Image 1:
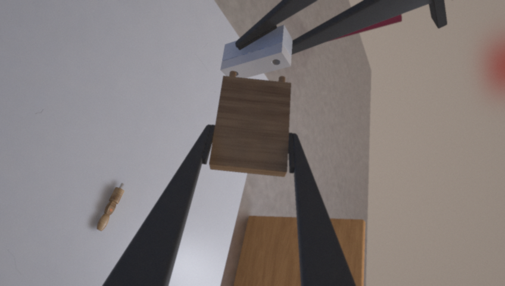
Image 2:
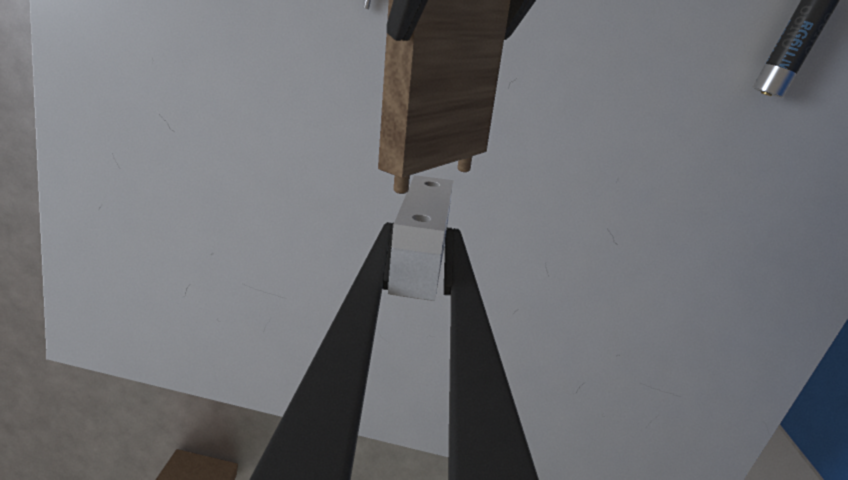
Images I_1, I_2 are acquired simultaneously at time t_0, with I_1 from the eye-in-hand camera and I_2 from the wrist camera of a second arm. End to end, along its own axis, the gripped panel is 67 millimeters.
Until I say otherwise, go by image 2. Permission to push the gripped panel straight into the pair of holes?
No. Turn the gripped panel 32° anticlockwise, as seen from its back end. Shift the gripped panel 1.7 mm to the left and 4.4 mm away from the viewer. Then guide it straight in.
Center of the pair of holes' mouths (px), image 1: (254, 68)
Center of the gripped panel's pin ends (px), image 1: (257, 74)
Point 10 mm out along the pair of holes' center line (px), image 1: (253, 80)
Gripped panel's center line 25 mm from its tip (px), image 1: (254, 107)
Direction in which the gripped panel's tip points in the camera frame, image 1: [0.09, -0.90, 0.43]
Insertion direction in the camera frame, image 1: [0.10, -0.90, 0.42]
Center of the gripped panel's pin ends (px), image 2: (434, 180)
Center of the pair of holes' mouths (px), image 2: (427, 199)
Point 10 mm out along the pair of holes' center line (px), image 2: (430, 170)
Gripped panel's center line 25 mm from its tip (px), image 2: (443, 100)
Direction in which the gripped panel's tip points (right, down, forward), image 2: [-0.10, 0.90, 0.43]
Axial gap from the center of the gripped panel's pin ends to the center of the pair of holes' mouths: 8.2 mm
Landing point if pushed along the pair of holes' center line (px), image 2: (431, 204)
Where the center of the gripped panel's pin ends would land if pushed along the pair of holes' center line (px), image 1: (258, 64)
